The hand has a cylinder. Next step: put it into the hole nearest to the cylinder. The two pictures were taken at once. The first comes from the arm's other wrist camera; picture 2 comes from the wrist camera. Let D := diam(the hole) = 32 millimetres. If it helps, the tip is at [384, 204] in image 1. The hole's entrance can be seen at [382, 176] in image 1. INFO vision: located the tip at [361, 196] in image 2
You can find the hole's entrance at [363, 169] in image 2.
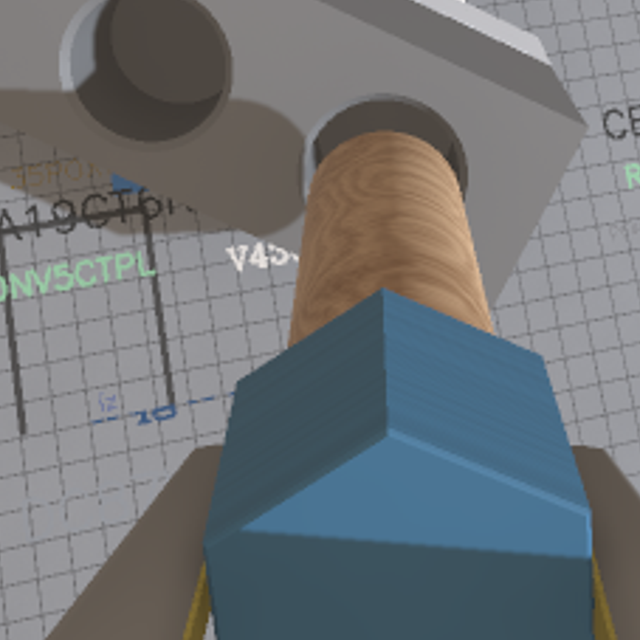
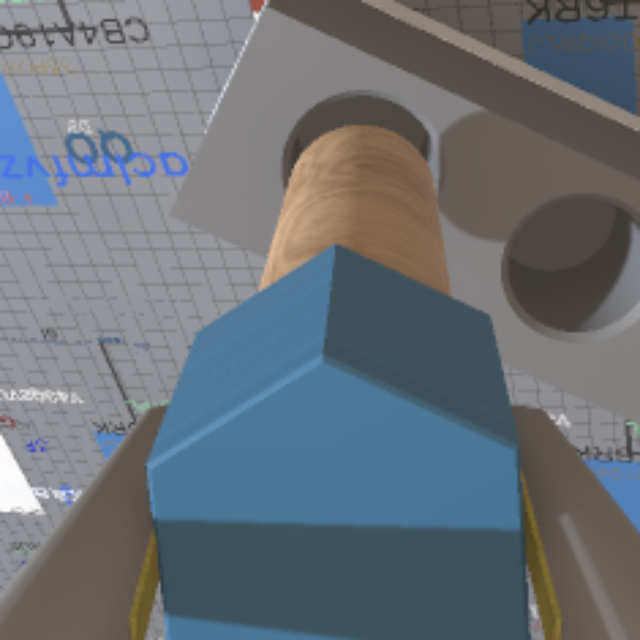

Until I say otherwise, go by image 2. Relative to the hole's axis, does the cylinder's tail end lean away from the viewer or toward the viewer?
Toward
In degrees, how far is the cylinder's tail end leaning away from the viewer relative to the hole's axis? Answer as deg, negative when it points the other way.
-2.1
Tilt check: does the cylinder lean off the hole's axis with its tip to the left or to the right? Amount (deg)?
1.8° right
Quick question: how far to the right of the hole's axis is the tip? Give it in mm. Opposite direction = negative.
-0.6
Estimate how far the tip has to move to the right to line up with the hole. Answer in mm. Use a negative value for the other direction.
0.6
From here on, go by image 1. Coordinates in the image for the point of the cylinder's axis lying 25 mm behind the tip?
[387, 258]
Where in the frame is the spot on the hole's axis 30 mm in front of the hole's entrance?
[379, 228]
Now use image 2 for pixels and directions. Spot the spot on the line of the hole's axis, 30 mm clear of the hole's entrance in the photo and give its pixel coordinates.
[365, 222]
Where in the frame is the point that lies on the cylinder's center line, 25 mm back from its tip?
[358, 242]
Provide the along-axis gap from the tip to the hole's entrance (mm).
16.8
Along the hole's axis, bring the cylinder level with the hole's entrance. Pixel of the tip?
[360, 168]
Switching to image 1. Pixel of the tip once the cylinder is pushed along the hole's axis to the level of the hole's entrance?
[385, 177]
